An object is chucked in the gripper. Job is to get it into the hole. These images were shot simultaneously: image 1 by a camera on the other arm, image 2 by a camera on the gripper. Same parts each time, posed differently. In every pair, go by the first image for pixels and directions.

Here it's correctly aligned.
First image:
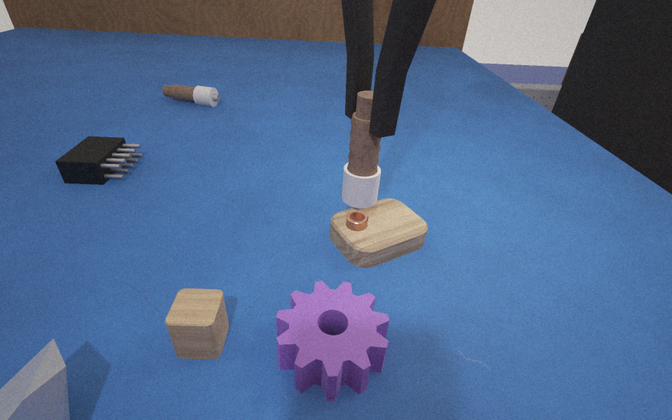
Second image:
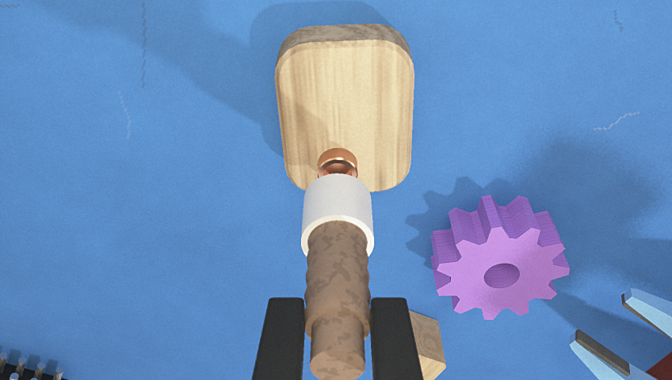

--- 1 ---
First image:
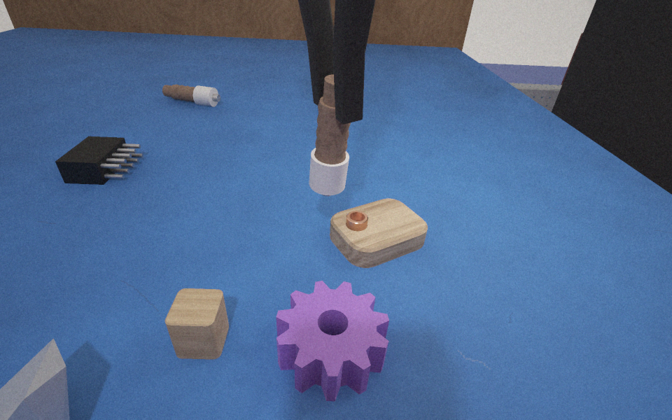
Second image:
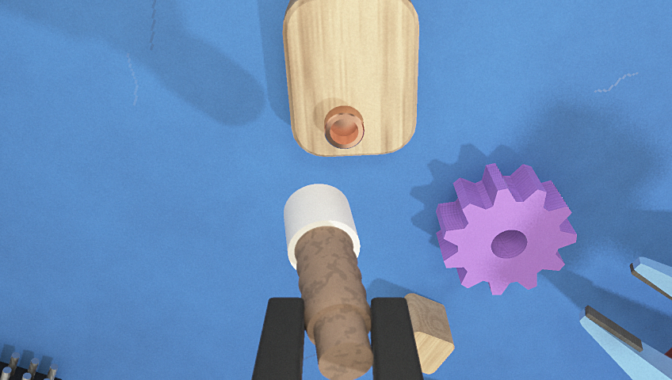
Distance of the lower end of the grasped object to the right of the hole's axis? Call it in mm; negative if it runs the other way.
-18.2
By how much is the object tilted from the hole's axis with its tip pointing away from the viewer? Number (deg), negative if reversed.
6
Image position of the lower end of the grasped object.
(326,192)
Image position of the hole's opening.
(357,216)

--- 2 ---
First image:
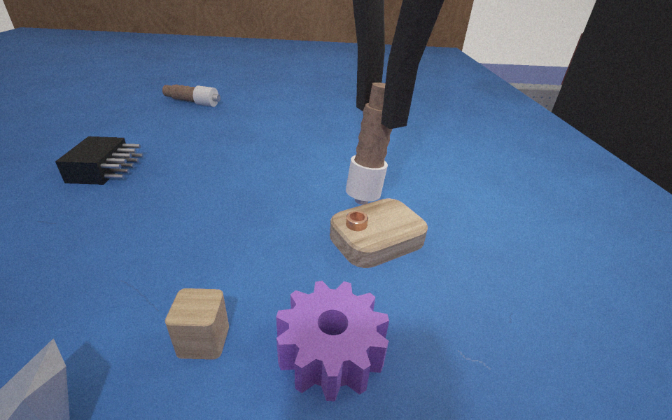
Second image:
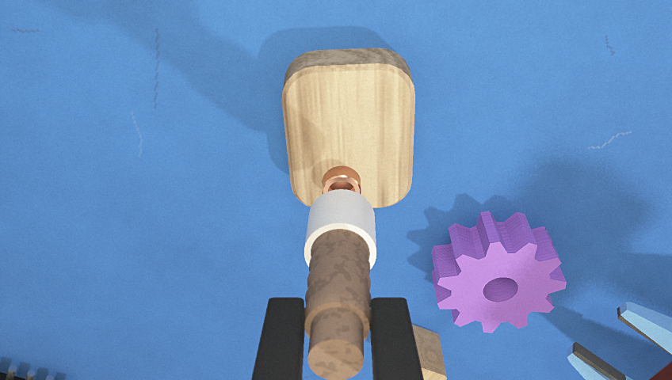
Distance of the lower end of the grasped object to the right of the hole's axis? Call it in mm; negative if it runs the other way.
1.3
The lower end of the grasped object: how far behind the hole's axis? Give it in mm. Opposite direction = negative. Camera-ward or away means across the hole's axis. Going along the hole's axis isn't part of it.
0.7
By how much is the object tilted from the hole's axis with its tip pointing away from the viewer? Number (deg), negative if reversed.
-5
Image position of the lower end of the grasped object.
(361,201)
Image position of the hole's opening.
(357,216)

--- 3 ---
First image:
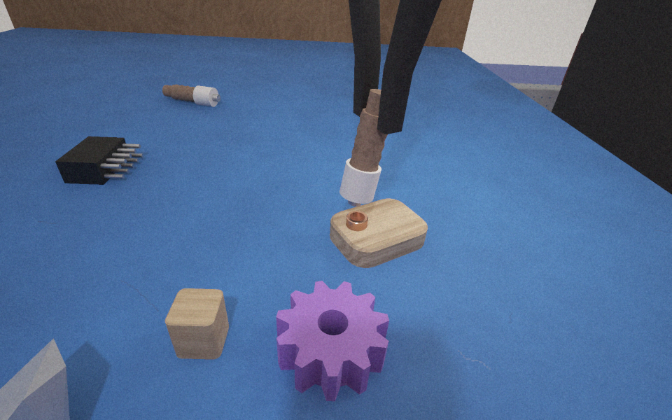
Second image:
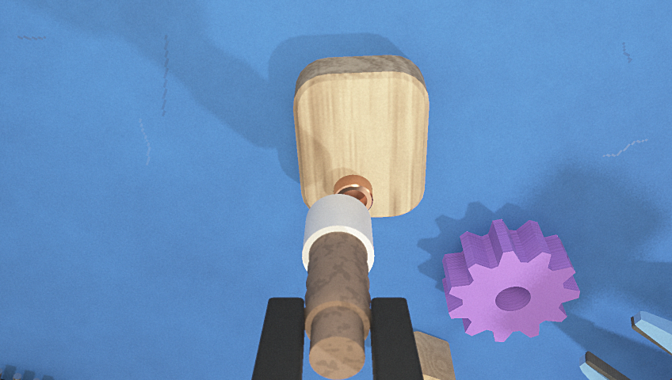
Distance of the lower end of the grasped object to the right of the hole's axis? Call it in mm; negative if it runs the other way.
-2.5
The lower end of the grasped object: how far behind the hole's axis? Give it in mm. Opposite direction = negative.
3.9
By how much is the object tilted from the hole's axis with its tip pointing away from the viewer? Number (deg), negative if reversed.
-5
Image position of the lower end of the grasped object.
(354,203)
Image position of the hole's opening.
(357,216)

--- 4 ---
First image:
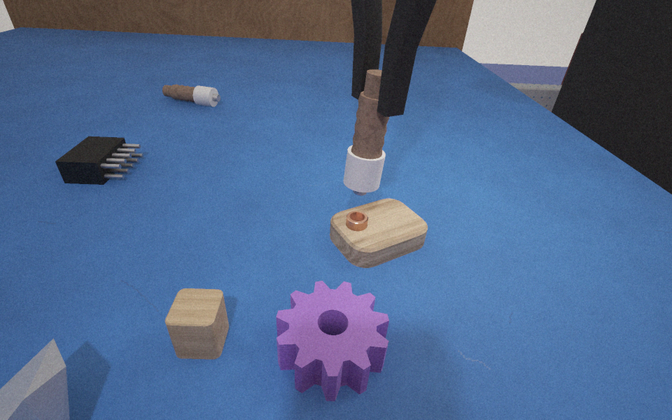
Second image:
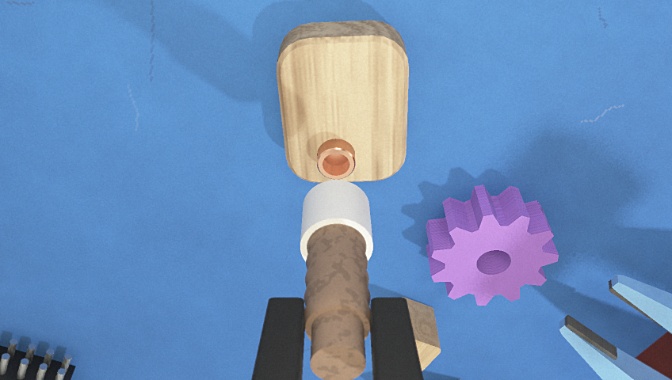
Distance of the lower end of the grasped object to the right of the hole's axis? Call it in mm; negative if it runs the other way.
-0.1
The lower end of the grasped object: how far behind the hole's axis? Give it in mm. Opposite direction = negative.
-0.1
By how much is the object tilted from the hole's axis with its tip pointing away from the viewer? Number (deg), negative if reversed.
-1
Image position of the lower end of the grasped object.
(359,191)
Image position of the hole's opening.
(357,216)

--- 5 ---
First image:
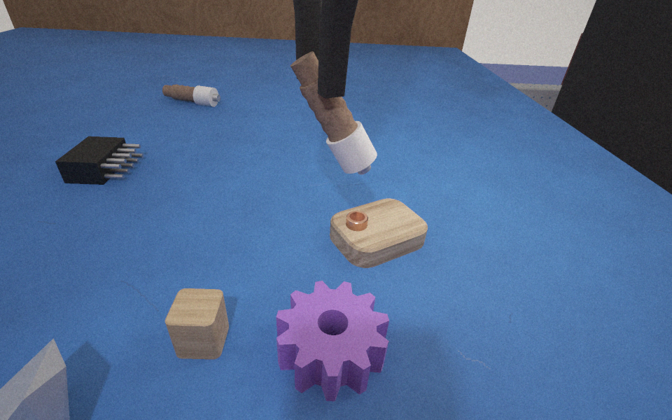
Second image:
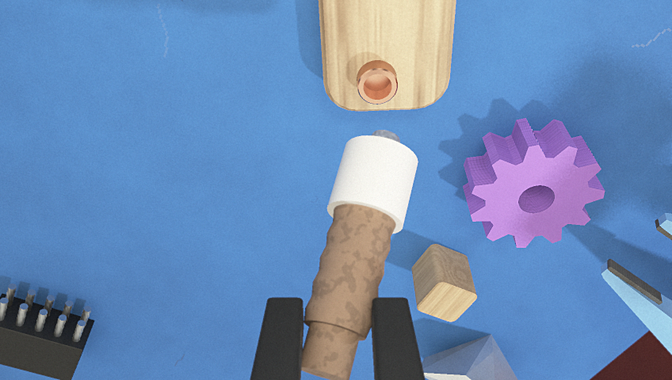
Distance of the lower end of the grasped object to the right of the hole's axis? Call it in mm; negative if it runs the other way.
1.3
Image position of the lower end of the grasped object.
(364,170)
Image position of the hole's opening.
(357,216)
